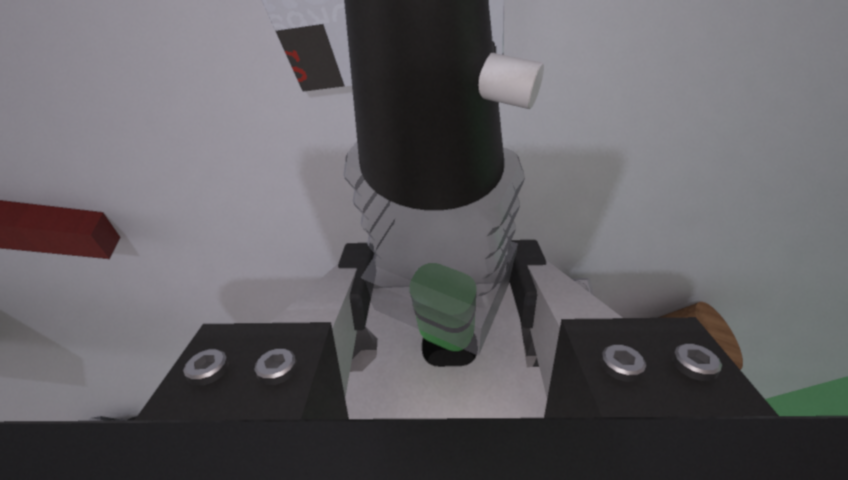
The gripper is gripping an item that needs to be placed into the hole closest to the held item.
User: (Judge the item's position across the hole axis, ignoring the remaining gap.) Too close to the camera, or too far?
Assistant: Too far.
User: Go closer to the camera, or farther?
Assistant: Closer.
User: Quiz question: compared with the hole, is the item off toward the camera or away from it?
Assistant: Away from it
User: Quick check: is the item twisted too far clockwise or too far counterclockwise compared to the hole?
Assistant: clockwise
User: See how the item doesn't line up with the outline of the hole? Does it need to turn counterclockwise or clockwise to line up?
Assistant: counterclockwise
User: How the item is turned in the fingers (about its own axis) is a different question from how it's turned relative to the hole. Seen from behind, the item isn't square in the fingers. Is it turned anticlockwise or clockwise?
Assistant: clockwise
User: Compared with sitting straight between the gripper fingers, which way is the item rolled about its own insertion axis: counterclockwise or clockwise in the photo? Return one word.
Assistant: clockwise
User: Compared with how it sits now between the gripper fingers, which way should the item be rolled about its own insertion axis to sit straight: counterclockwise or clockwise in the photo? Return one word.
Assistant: counterclockwise
